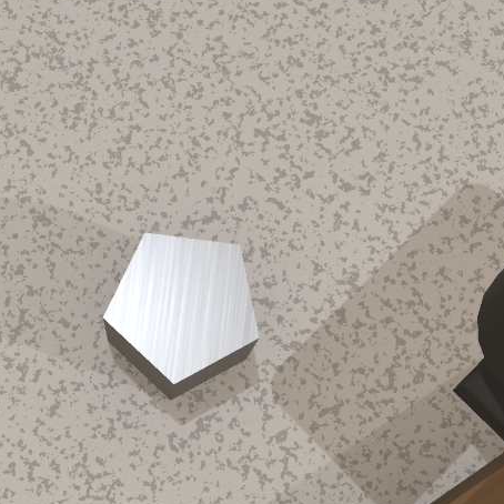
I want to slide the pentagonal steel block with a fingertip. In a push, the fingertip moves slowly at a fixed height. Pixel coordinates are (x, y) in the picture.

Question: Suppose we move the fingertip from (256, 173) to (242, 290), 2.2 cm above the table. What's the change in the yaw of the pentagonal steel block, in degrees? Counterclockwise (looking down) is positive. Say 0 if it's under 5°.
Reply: -39
